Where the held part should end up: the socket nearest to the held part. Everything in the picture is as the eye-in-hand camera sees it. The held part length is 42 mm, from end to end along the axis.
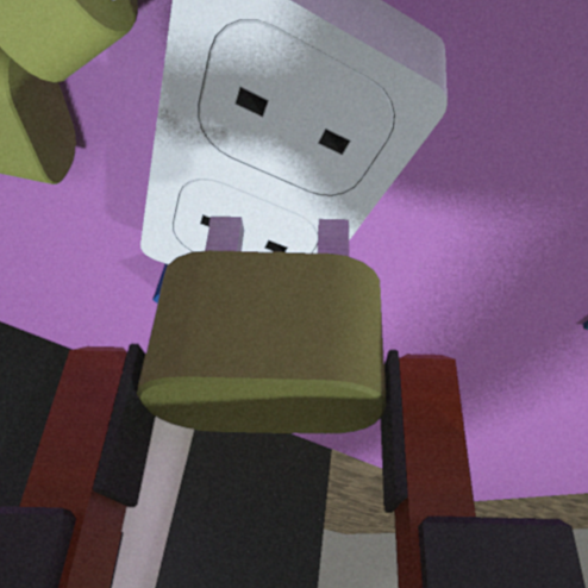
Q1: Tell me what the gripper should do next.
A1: Tilt the held part's tail end 5° to the left, pivoting on its leading end. Turn it 24° clockwise, as seen from its tail end. Shift the held part 1.8 mm to the left and 1.3 mm further from the camera. Then push it straight in.
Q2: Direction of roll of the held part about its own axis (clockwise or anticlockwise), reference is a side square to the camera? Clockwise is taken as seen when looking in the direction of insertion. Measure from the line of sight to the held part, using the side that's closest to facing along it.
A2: anticlockwise
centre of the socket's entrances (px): (294, 122)
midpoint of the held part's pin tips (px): (280, 222)
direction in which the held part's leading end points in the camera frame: [0.02, -0.88, 0.47]
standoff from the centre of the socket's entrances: 34.4 mm
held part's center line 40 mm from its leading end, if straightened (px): (244, 398)
